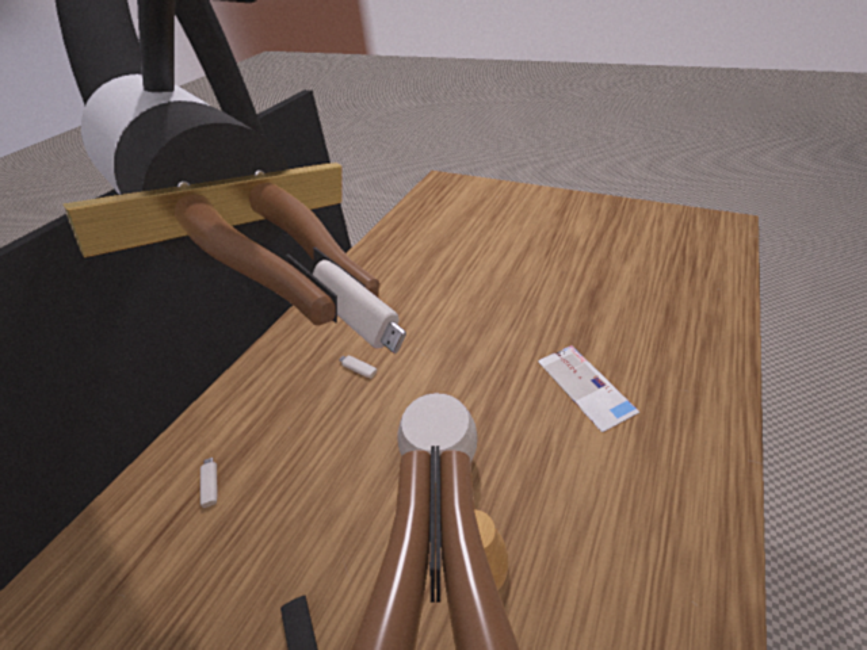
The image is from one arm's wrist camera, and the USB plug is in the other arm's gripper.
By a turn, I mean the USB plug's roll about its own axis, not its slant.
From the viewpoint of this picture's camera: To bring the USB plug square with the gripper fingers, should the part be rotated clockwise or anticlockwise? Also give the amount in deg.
26° anticlockwise
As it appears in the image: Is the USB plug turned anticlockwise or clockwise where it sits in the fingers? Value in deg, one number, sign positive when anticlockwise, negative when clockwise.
-26
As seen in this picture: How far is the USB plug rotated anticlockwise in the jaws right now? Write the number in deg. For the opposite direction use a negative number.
-26
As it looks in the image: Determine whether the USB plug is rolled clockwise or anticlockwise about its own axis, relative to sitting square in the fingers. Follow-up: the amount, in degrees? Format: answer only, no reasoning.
26° clockwise
